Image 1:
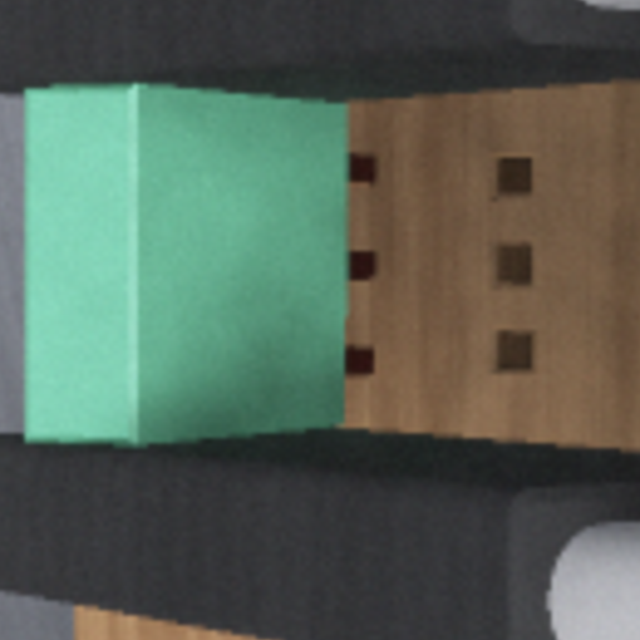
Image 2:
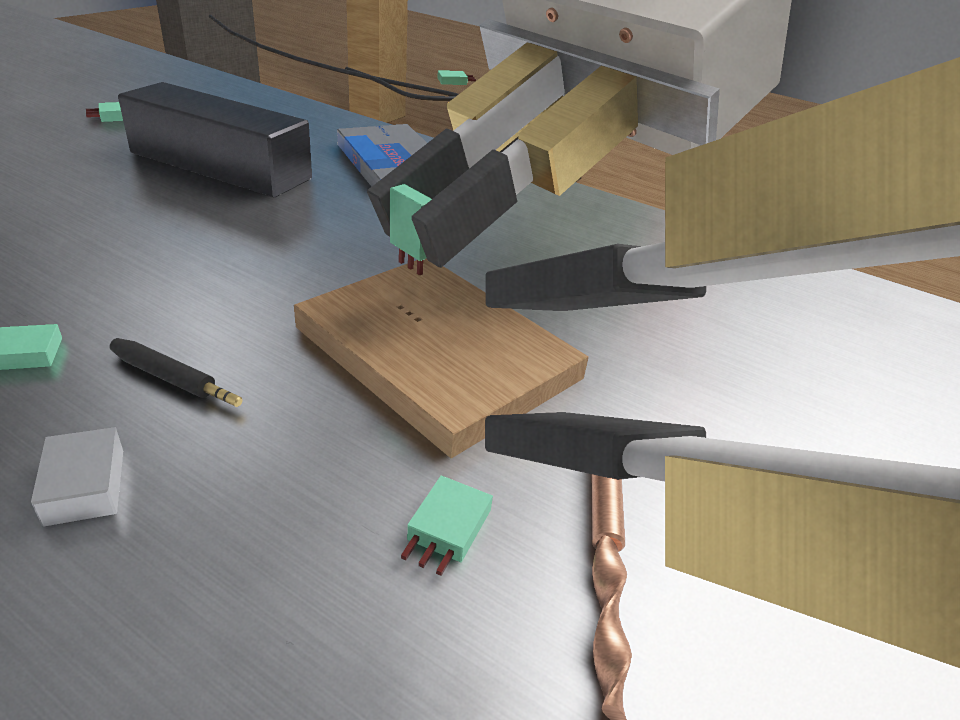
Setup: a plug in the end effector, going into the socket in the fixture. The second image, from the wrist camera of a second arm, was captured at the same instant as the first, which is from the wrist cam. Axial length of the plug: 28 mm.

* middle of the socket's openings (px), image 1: (512, 263)
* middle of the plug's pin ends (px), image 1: (362, 264)
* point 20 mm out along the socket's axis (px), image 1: (354, 263)
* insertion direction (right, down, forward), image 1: [0.59, 0.00, 0.81]
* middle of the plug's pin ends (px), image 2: (410, 268)
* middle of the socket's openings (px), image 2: (409, 312)
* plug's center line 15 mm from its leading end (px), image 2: (411, 229)
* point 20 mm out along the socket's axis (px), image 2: (410, 265)
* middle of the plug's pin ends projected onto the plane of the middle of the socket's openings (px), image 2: (409, 313)
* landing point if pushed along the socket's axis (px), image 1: (511, 264)
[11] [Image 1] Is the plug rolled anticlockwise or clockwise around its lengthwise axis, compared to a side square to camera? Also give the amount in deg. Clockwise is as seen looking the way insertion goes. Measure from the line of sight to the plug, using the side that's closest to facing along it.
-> 0°
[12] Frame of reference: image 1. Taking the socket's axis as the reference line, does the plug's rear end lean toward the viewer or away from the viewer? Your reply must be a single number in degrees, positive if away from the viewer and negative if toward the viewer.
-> 0
